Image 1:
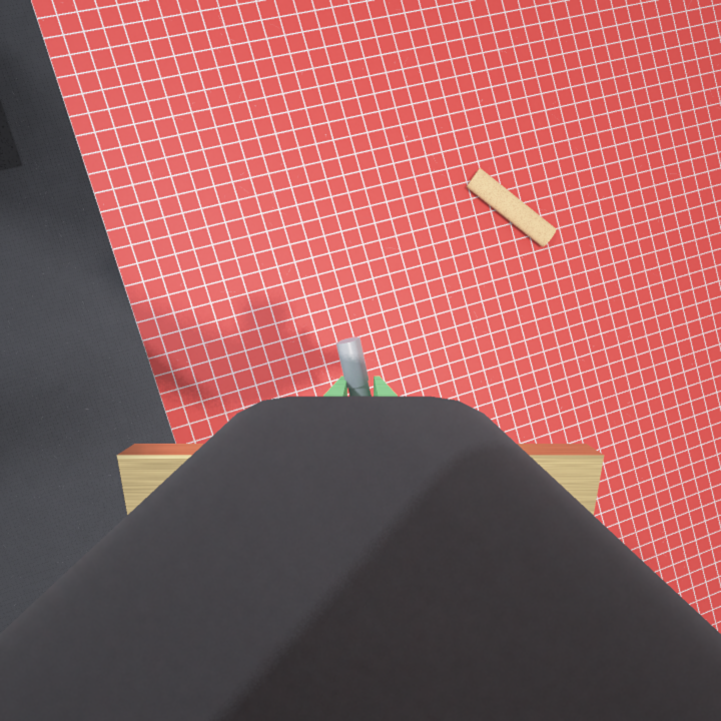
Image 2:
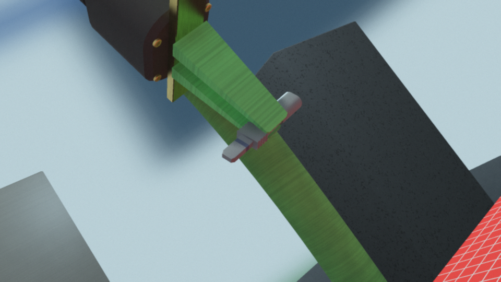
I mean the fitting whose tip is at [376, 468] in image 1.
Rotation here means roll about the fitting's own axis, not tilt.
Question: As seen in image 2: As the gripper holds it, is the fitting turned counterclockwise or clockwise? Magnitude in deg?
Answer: counterclockwise, 18°
